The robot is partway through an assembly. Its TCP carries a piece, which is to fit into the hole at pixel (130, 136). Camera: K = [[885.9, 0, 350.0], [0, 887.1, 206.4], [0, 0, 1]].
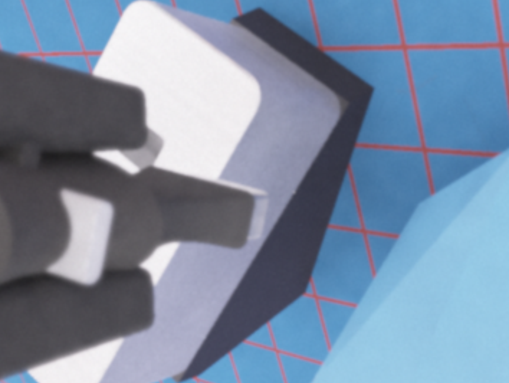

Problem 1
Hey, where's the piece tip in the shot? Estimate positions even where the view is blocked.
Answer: (227, 205)

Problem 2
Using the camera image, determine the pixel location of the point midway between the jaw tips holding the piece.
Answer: (83, 210)

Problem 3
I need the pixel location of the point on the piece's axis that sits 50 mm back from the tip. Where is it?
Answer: (18, 214)

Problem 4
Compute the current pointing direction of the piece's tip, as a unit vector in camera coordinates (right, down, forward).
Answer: [0.34, -0.02, 0.94]

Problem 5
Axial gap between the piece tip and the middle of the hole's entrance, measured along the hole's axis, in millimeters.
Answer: 14.8 mm

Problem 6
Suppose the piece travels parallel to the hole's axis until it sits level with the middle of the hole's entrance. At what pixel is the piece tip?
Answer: (270, 202)

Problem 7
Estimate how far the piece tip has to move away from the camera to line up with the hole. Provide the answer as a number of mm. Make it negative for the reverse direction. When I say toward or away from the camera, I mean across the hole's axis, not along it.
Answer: 31.3

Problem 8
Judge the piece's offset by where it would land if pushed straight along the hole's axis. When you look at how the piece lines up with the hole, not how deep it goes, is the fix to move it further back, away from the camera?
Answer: Yes

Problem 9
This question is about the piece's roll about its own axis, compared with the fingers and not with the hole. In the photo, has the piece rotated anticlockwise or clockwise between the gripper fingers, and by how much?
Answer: It has rotated 16° clockwise between the fingers.

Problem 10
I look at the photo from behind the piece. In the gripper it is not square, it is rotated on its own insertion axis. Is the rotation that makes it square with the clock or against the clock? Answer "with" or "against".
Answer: against

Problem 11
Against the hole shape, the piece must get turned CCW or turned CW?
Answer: CW

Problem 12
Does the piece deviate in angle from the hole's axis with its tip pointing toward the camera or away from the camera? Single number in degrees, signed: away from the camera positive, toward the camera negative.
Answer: 4

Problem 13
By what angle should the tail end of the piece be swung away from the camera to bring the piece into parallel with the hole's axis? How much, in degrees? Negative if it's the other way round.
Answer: 4

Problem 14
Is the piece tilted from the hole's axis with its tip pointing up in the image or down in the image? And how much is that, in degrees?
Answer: down, 1°

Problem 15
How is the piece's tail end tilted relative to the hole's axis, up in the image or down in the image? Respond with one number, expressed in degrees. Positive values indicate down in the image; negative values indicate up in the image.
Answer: -1
